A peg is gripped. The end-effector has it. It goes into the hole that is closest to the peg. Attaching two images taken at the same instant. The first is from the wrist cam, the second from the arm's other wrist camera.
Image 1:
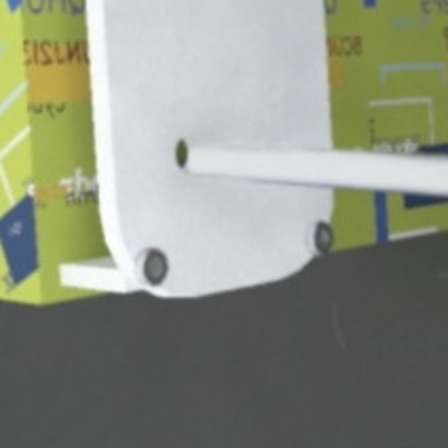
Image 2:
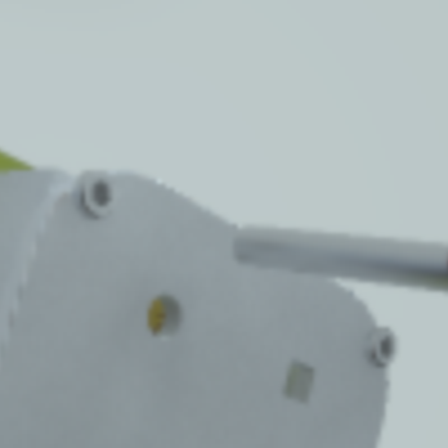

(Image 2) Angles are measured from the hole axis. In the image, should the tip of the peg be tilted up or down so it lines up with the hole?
down
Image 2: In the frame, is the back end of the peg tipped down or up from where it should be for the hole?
down
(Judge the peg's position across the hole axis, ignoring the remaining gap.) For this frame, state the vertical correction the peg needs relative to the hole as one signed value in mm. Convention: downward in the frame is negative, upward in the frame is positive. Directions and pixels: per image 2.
-8.2 mm
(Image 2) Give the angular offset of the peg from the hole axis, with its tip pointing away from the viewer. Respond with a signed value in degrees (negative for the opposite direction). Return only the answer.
6
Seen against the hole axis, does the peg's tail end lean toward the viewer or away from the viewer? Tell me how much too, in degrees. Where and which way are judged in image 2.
6° toward
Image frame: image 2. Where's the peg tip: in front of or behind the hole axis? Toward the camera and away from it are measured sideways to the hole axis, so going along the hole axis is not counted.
behind
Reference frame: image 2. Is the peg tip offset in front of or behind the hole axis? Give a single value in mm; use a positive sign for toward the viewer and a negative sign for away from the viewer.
-2.4
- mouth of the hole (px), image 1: (188, 153)
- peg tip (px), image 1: (200, 160)
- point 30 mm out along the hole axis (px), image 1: (353, 149)
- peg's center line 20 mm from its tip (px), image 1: (328, 168)
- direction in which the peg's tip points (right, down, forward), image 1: [-0.70, -0.06, 0.72]
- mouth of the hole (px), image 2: (164, 316)
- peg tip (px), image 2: (249, 245)
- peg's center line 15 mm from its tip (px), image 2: (340, 256)
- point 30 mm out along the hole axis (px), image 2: (362, 324)
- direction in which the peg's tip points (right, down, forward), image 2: [-0.52, -0.08, 0.85]
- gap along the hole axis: 11.3 mm
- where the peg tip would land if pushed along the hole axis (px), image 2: (180, 247)
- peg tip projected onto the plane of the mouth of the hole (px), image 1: (144, 161)
